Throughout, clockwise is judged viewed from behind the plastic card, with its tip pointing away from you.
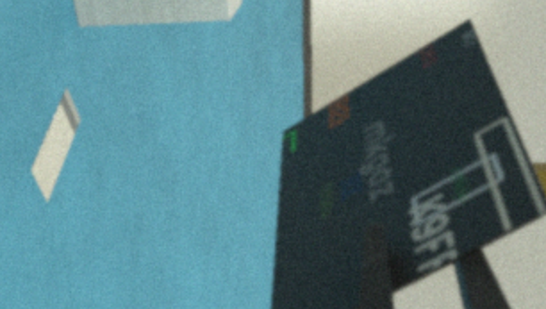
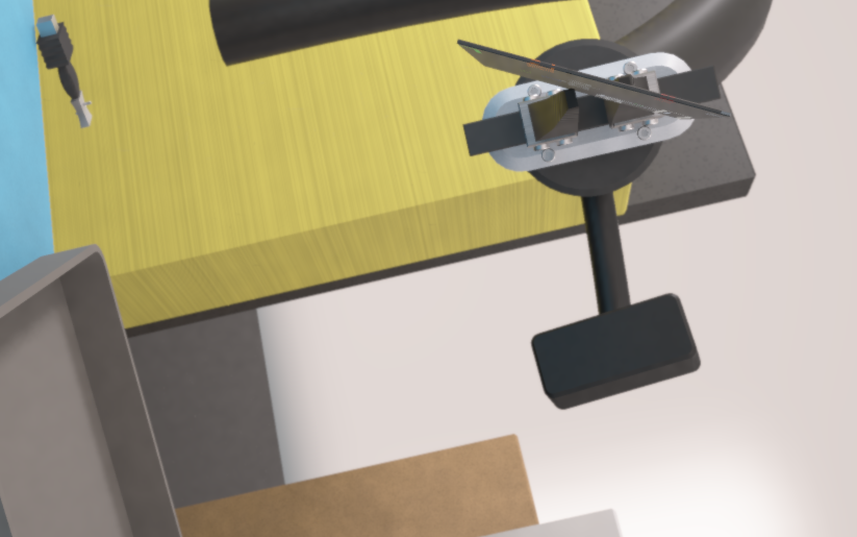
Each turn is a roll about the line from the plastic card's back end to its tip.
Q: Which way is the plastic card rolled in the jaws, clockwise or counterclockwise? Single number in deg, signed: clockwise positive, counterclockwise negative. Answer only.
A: -28.7
